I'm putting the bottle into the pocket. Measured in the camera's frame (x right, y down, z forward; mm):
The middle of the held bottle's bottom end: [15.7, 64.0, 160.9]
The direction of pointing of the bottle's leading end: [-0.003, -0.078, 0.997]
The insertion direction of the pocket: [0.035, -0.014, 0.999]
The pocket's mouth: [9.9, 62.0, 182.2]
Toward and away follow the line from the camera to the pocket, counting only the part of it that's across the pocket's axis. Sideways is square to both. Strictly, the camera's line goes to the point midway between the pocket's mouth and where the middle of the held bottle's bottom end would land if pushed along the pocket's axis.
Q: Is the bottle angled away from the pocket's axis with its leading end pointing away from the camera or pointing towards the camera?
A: towards

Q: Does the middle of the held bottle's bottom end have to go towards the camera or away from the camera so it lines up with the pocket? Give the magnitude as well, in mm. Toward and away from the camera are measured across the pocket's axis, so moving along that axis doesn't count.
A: towards, 2 mm

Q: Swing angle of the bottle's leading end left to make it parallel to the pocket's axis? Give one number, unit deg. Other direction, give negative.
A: -1.8

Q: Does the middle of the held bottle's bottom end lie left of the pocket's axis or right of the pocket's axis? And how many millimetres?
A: right, 6 mm
